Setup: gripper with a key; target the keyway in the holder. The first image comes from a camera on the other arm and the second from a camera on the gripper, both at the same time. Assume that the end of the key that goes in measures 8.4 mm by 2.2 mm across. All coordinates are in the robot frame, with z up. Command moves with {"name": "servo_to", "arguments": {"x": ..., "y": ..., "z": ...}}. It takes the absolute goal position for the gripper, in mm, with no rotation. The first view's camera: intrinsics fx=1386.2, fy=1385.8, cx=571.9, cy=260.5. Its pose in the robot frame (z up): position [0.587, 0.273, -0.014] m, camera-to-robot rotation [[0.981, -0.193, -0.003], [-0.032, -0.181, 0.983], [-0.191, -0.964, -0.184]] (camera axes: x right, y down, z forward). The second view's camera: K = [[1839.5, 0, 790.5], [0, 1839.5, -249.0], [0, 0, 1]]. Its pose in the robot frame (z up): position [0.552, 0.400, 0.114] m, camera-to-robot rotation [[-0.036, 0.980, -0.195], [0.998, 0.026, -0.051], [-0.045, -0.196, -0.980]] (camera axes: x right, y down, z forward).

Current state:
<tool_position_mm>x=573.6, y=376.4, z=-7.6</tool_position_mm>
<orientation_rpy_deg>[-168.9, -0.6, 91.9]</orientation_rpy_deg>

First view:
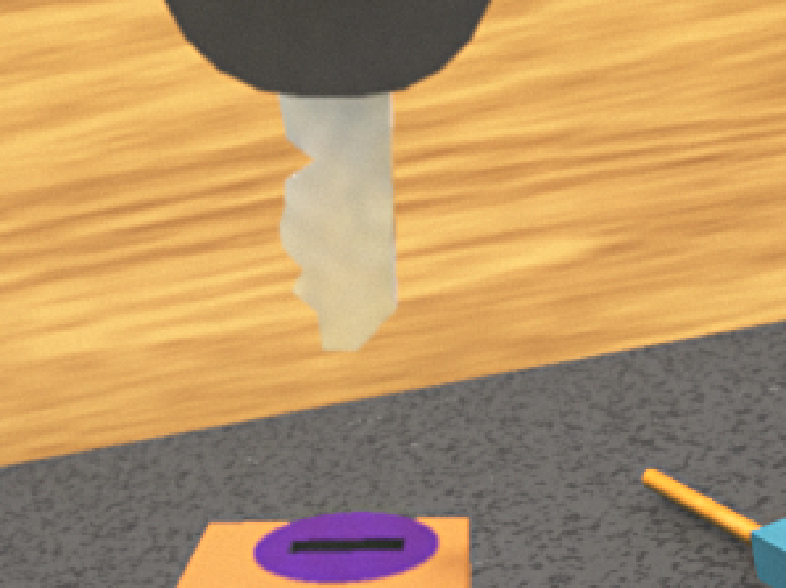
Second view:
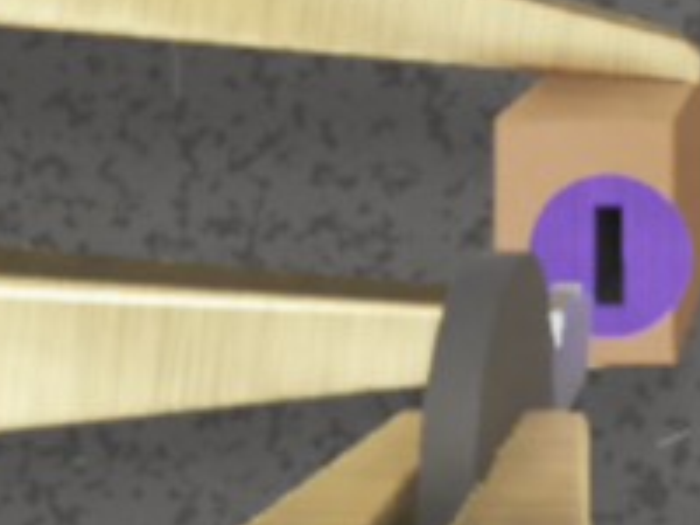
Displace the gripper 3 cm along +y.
{"name": "servo_to", "arguments": {"x": 573.6, "y": 406.4, "z": -7.6}}
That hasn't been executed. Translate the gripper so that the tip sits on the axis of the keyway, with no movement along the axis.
{"name": "servo_to", "arguments": {"x": 573.6, "y": 376.4, "z": -7.6}}
